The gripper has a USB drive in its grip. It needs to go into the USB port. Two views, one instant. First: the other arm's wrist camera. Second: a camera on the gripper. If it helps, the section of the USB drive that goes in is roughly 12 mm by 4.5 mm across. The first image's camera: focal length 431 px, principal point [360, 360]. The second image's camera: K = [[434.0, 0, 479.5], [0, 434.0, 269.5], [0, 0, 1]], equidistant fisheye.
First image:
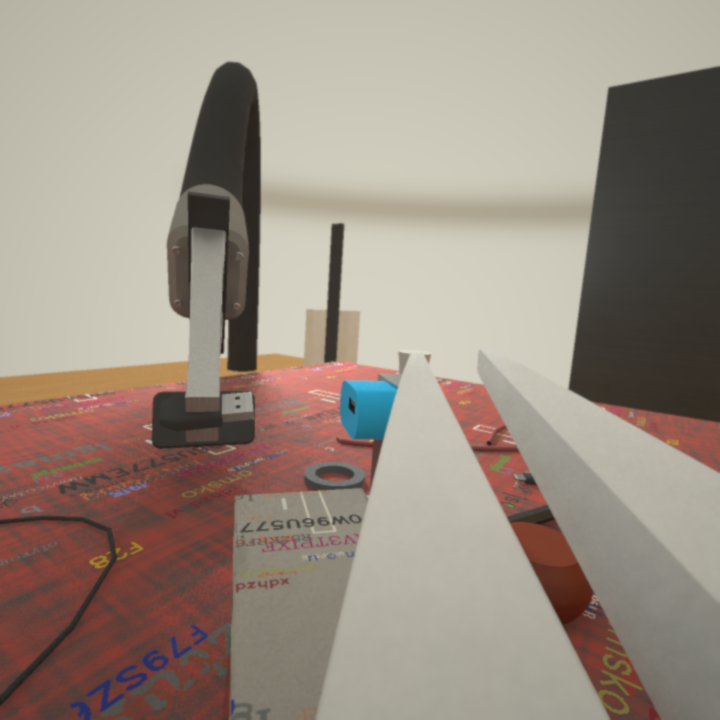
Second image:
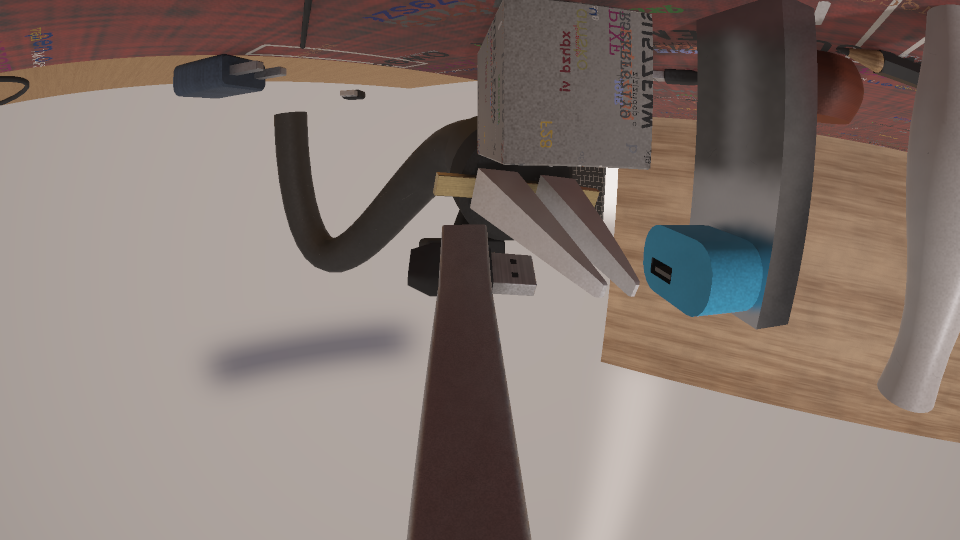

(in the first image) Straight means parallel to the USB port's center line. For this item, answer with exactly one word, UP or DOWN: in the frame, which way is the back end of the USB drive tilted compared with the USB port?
DOWN
